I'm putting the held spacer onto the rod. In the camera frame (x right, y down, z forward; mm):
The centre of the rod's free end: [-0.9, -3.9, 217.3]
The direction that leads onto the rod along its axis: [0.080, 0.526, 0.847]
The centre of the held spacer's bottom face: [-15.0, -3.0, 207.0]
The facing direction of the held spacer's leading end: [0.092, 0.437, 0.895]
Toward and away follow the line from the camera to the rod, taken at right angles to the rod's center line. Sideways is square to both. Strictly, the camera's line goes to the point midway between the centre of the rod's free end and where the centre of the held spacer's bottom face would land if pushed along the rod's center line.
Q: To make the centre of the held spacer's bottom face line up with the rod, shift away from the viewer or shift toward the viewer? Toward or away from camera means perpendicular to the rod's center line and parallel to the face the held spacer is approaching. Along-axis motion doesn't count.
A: away
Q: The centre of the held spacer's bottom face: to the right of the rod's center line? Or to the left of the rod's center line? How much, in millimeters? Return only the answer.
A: left, 14.3 mm
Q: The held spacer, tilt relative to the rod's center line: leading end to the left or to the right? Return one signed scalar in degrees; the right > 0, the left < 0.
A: 1.8
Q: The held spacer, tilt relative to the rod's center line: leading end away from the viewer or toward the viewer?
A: away
